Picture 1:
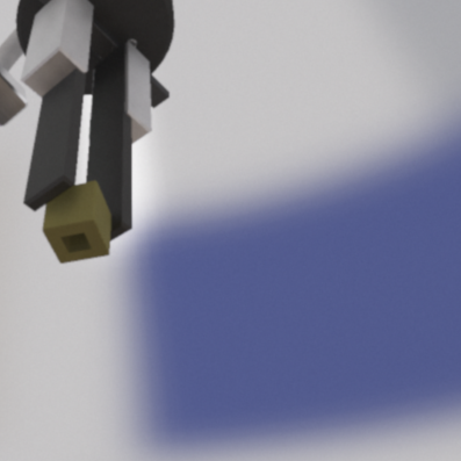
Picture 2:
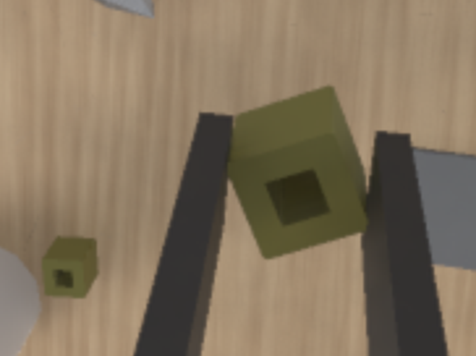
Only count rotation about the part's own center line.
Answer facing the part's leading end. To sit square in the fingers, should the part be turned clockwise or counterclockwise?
Counterclockwise
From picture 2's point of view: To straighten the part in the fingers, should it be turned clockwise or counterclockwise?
Clockwise
